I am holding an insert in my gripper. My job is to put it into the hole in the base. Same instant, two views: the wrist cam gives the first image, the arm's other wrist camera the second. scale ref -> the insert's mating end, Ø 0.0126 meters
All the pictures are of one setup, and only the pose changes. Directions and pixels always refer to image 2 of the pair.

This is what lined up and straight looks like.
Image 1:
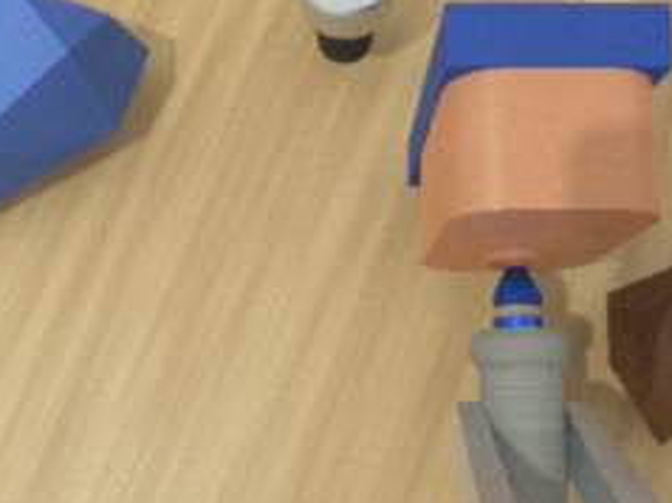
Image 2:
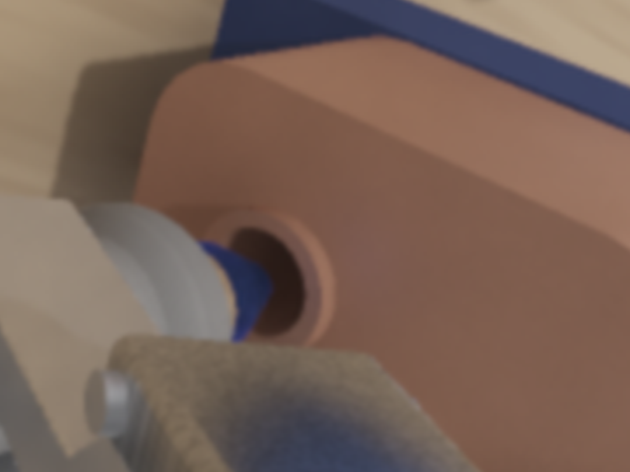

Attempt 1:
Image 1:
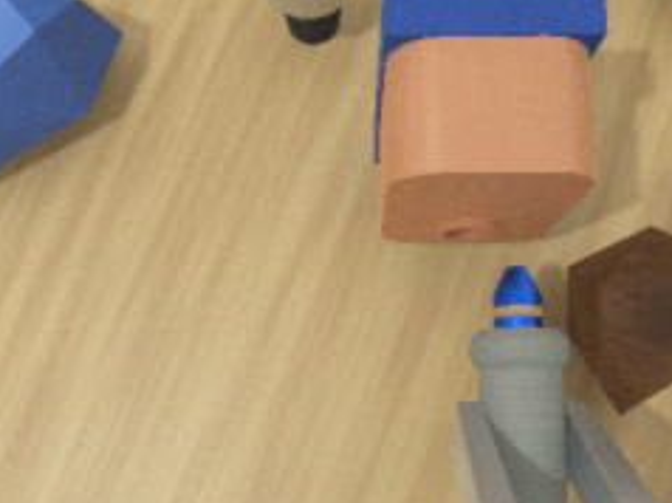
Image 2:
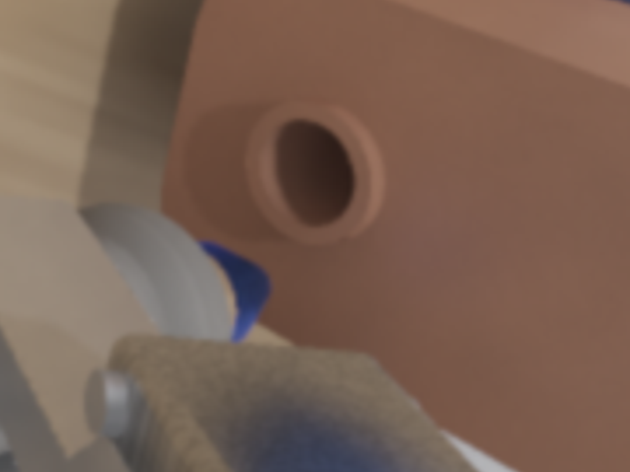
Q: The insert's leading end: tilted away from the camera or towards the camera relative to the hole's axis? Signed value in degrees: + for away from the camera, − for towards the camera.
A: 0
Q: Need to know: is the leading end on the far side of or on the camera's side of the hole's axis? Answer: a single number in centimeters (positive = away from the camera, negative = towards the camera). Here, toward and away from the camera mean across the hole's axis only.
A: 0.44
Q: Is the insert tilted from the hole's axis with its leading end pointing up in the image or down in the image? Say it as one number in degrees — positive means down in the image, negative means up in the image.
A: 0
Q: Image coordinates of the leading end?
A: (252, 283)
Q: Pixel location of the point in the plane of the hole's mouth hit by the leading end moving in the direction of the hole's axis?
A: (306, 269)

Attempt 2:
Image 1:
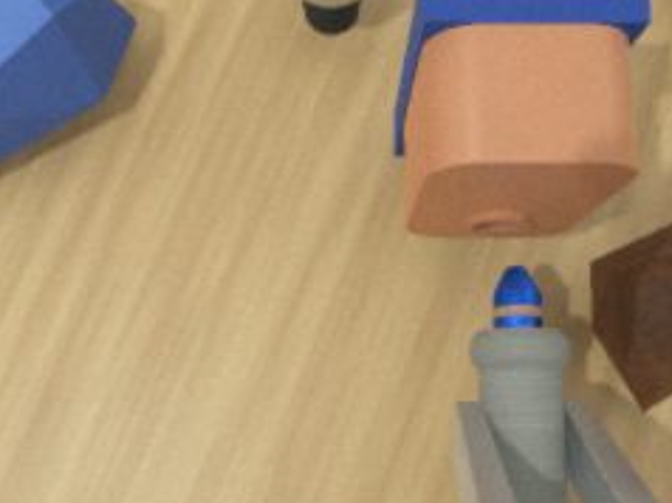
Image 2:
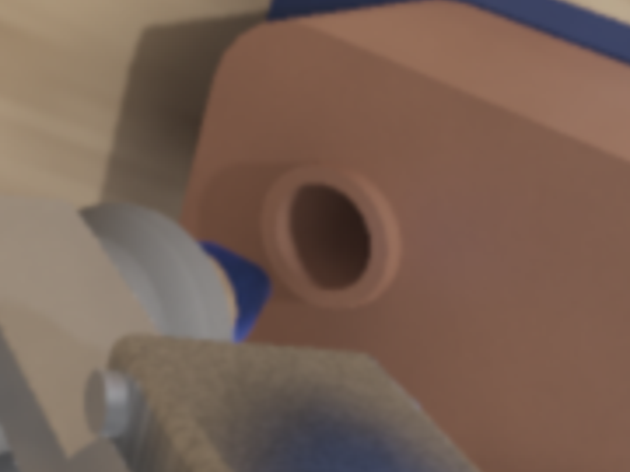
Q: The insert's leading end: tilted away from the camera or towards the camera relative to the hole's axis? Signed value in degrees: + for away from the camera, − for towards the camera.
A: 0
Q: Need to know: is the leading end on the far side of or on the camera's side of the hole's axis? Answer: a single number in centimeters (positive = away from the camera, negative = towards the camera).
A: 0.29
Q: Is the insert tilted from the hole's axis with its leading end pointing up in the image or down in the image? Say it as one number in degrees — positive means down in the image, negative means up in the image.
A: 0
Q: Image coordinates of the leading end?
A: (252, 283)
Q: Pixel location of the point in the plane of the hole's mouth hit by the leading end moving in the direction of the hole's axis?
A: (312, 268)

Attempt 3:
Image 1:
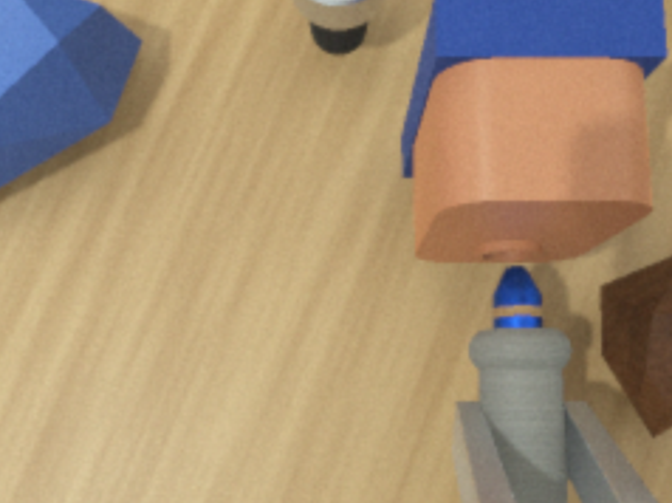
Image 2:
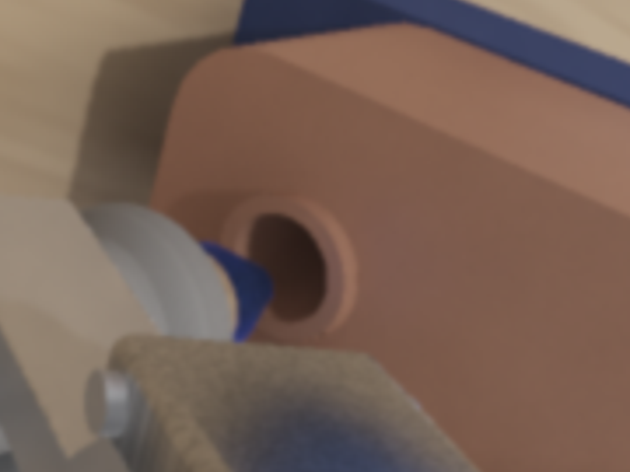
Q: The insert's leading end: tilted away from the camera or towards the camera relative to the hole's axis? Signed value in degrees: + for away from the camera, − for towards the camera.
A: 0
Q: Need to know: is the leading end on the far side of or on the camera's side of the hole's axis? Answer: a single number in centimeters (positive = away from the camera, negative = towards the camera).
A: 0.18
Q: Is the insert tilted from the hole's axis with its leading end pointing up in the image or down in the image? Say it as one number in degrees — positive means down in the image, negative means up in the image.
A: 0
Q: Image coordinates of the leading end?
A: (254, 284)
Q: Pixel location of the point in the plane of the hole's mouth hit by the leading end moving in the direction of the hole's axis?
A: (271, 280)
